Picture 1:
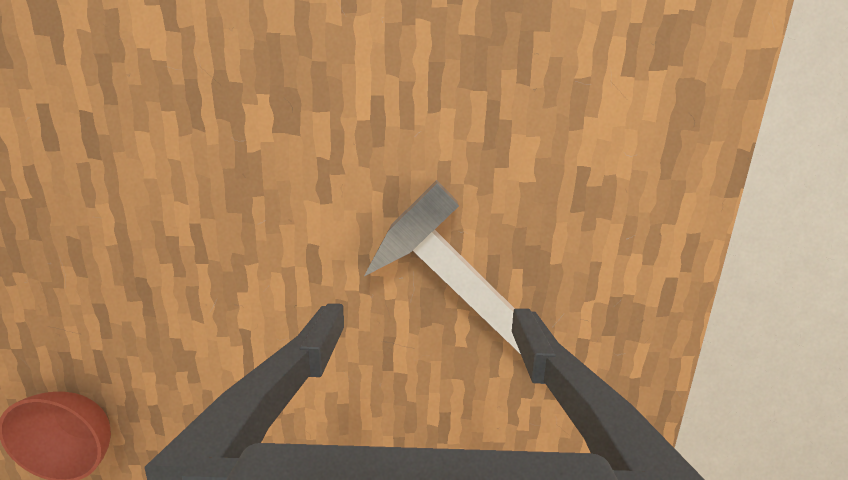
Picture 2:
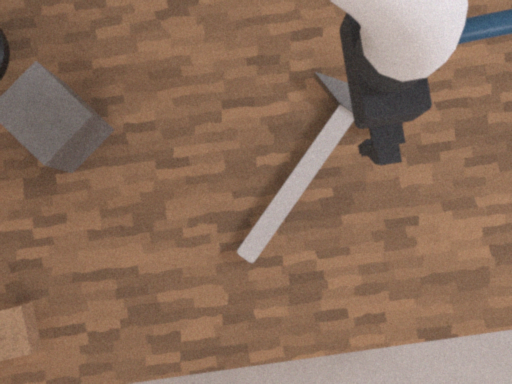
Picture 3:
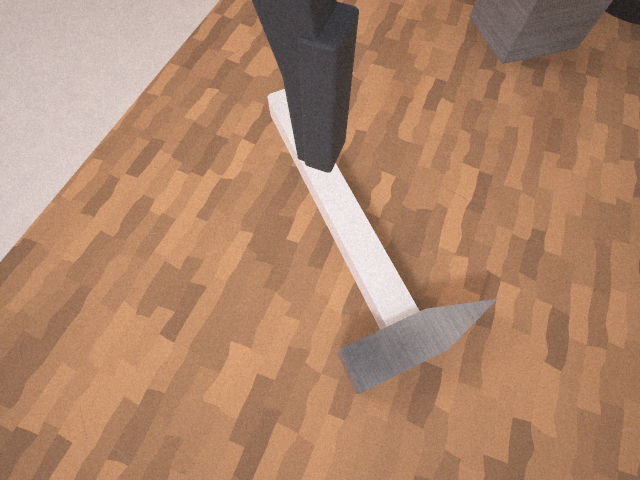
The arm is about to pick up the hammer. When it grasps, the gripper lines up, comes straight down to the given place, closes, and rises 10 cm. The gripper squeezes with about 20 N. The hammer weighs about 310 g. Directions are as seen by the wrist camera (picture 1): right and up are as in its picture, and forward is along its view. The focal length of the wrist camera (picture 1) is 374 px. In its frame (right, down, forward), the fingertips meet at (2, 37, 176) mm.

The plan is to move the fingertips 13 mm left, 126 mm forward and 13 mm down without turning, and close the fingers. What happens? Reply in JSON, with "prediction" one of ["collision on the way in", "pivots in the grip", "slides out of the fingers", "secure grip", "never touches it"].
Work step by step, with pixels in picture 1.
Open fingertips: (361, 299) and (459, 302)
Their height above the table: 7 mm
Way in: a finger hits the hammer at (470, 305).
Answer: {"prediction": "collision on the way in"}

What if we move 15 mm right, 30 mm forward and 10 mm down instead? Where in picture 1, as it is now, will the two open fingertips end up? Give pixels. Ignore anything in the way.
(382, 322) and (526, 326)

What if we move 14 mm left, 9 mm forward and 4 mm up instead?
(320, 304) and (480, 308)

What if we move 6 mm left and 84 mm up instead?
(330, 138) and (498, 141)

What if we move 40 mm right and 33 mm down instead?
(428, 386) and (597, 391)
